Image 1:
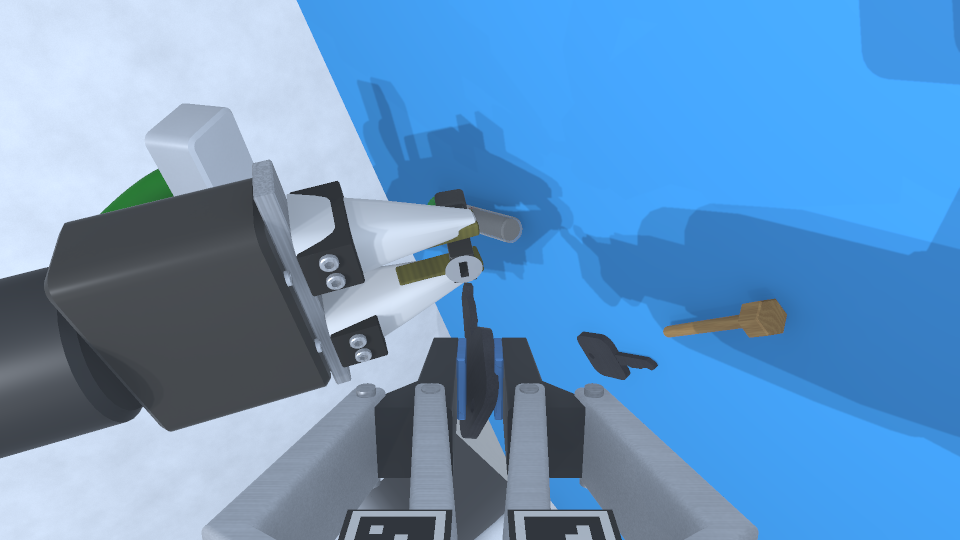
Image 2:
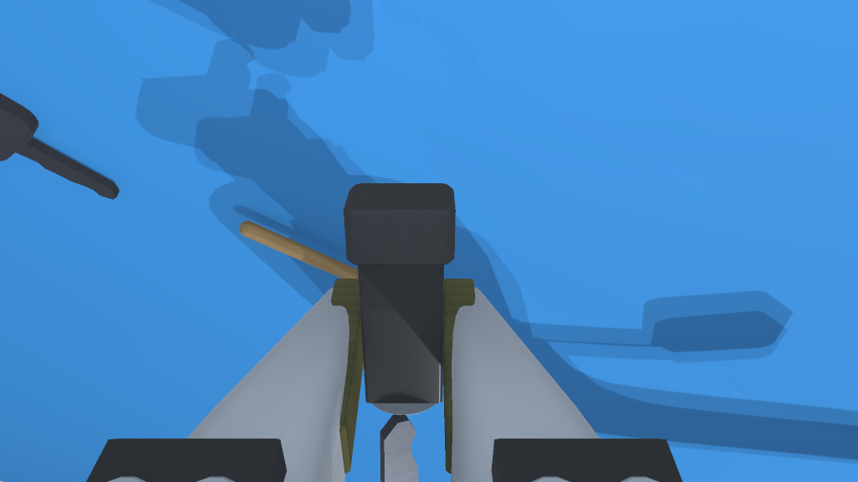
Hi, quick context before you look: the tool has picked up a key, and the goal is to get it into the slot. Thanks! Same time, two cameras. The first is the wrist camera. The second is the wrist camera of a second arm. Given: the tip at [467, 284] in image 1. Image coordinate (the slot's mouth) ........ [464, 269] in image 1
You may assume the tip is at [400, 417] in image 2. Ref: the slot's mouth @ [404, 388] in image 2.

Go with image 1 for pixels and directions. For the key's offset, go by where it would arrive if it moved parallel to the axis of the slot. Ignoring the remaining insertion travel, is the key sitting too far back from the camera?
Yes.
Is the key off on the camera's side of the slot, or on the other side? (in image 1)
the other side
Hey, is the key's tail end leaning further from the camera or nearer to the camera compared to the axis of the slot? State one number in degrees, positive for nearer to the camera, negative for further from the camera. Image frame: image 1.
-1
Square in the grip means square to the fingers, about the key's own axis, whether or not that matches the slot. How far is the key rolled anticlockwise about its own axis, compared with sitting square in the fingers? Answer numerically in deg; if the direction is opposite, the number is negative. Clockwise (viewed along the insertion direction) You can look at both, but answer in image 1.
-17
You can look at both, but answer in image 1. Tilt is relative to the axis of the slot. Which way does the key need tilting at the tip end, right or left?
Left
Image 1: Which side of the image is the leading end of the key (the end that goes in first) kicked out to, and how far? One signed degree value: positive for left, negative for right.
-5°
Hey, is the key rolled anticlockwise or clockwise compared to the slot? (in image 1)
clockwise
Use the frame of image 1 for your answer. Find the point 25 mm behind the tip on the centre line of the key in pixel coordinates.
[472, 344]
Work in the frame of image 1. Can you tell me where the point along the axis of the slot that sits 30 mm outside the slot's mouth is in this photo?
[478, 336]
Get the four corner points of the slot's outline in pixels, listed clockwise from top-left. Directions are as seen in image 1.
[458, 262], [467, 261], [469, 276], [461, 277]
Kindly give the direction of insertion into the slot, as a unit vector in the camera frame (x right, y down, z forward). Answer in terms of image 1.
[-0.16, -0.69, 0.70]
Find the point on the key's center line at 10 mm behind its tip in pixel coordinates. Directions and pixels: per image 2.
[400, 462]
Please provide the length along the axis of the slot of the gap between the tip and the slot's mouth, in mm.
6.6
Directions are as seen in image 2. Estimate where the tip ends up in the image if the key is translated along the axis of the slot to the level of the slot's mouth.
[399, 388]
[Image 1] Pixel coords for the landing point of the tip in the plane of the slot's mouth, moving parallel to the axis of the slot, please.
[464, 271]
